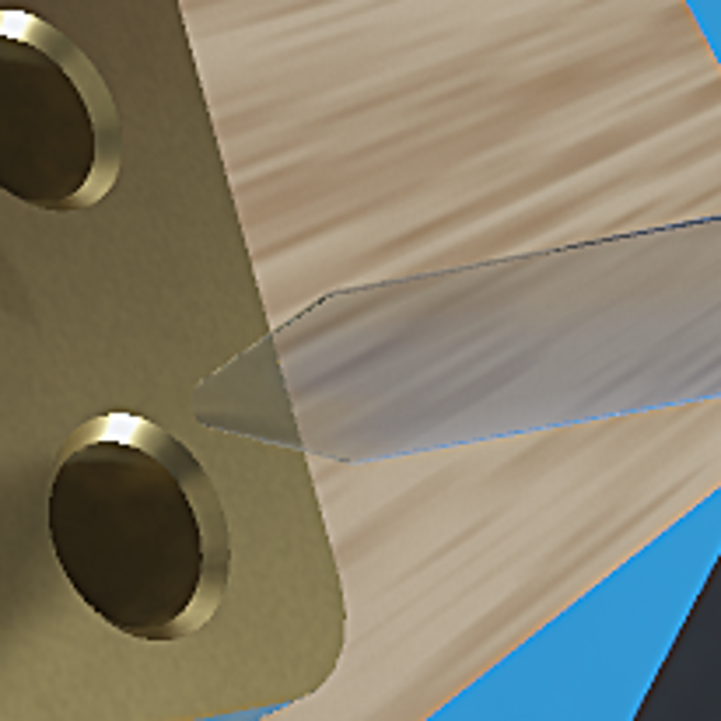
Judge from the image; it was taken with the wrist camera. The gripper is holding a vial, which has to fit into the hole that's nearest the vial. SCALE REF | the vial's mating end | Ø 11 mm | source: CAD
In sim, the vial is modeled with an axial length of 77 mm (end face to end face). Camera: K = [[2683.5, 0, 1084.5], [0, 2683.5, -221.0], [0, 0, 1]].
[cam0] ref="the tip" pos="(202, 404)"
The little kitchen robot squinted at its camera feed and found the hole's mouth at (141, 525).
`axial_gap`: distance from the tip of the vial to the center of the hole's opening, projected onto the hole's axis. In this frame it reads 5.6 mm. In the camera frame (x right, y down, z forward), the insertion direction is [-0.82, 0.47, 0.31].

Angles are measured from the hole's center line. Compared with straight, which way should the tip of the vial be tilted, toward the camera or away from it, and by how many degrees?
Away from the camera, 10.8°

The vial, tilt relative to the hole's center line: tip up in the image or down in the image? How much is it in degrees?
up, 16.9 degrees

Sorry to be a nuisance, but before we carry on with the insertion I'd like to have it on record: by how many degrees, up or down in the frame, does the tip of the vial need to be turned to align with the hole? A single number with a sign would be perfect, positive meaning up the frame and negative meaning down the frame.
-16.9°
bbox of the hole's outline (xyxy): [62, 433, 215, 621]
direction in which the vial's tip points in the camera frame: [-0.97, 0.21, 0.14]
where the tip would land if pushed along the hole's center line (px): (140, 438)
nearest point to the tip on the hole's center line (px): (204, 491)
